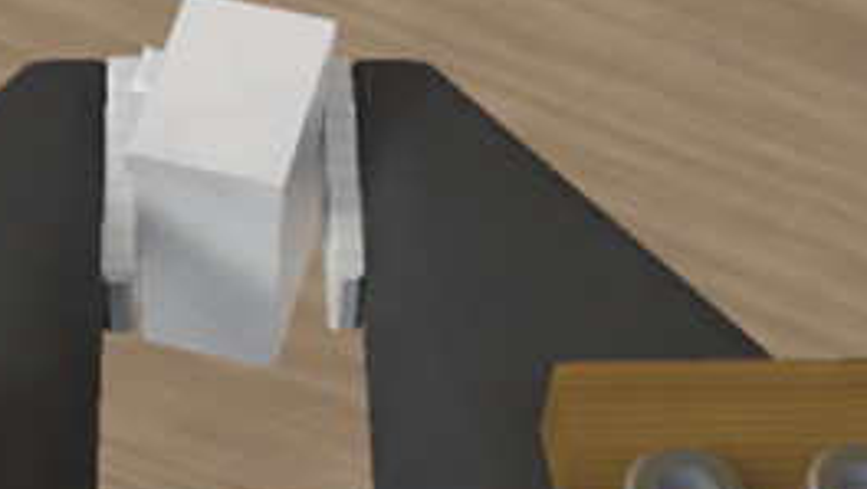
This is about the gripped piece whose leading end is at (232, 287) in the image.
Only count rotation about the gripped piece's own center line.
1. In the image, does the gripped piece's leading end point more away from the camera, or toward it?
away
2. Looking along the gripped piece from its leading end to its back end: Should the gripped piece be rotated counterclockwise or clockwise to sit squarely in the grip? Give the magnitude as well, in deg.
16° clockwise
